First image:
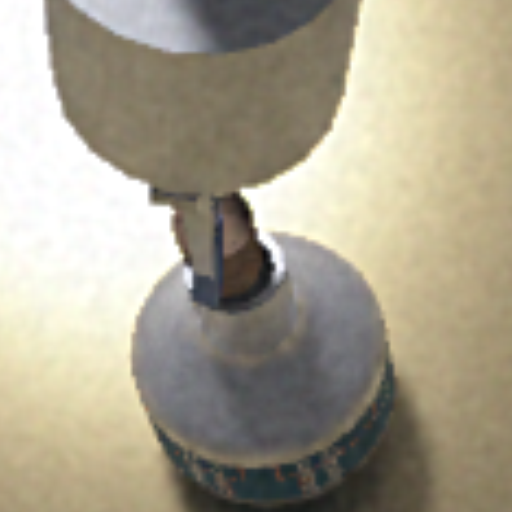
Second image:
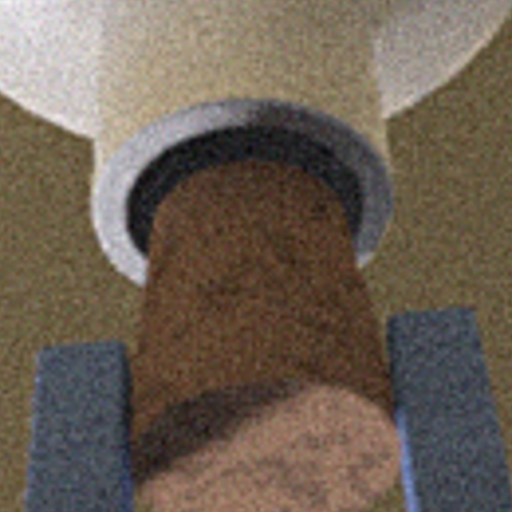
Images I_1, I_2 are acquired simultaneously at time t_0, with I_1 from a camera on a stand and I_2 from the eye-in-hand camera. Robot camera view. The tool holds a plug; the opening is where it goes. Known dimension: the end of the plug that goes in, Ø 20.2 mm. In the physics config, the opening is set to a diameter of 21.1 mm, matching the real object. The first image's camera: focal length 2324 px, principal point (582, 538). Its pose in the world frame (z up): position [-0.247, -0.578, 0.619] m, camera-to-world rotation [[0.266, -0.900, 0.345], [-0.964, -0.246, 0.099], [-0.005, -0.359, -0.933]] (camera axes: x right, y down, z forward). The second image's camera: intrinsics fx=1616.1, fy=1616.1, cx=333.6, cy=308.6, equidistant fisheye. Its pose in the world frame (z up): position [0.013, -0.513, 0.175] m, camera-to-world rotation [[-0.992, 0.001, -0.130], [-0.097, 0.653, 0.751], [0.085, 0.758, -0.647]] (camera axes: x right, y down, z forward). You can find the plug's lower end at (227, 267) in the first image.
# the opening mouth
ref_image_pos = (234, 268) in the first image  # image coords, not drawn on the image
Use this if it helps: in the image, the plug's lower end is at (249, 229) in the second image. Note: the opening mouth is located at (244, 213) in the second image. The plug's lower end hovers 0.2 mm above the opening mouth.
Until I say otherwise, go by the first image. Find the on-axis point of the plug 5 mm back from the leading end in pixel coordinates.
(224, 258)
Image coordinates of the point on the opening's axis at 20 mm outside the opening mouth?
(223, 231)
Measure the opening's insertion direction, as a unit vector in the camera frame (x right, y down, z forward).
[0.00, 0.36, 0.93]
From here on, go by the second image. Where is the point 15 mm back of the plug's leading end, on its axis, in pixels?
(258, 361)
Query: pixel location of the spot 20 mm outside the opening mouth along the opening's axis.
(256, 395)
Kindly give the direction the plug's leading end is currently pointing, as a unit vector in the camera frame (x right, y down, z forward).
[-0.09, -0.76, 0.65]
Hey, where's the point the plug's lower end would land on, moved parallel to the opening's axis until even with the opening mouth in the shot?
(249, 227)
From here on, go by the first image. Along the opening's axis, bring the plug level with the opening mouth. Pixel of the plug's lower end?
(227, 268)
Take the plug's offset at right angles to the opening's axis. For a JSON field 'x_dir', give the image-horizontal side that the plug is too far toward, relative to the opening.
left
